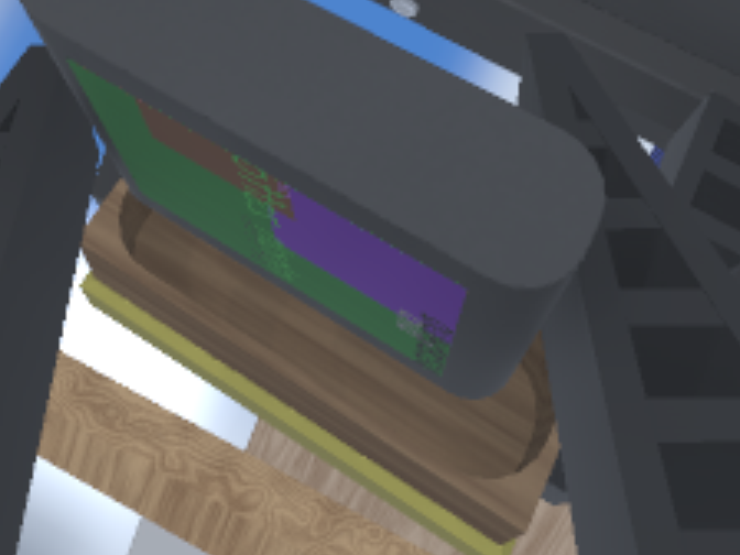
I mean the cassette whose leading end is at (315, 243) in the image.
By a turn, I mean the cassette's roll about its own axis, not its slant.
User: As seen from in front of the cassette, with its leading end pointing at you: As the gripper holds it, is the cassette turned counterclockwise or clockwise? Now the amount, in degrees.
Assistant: 31 degrees counterclockwise

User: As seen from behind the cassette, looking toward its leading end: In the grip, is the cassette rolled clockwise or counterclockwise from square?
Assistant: Clockwise

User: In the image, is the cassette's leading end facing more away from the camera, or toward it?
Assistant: Away
